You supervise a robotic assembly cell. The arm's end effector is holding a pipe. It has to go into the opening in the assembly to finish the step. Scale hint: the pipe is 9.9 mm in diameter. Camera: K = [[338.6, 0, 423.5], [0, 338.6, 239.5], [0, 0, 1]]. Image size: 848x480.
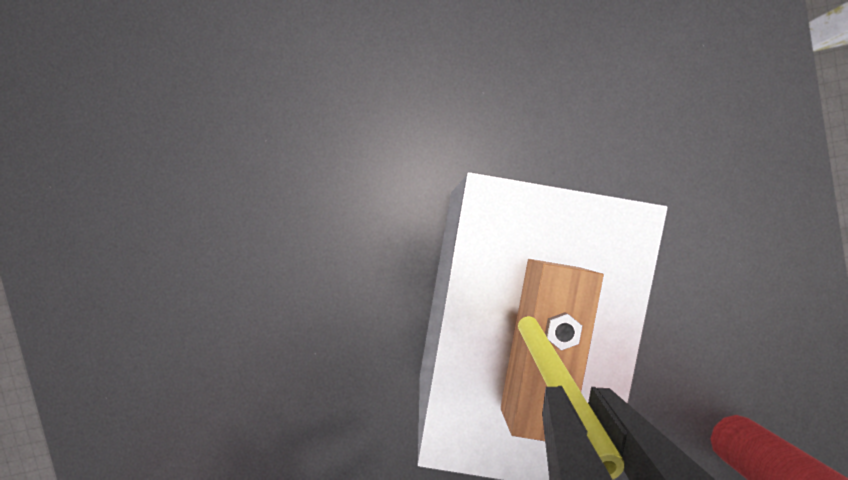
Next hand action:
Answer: Tilt the pipe's back end 13° toward the top of the picture, pivoting on its tip. Move the pipe 19.5 mm to the right and 4.1 mm toward the bottom of the picture. Then slide it straight in.

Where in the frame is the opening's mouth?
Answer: [564, 332]

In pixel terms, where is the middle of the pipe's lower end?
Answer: [527, 325]

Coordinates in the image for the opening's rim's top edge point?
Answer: [565, 322]

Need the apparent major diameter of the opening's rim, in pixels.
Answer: 20

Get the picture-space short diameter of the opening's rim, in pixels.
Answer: 20

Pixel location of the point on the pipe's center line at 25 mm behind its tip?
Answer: [544, 354]

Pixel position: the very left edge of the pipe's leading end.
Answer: [518, 325]

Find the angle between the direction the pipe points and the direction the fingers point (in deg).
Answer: 0

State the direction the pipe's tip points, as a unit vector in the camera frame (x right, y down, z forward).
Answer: [0.01, -0.27, 0.96]

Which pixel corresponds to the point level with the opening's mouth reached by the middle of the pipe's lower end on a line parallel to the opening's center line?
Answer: [527, 324]
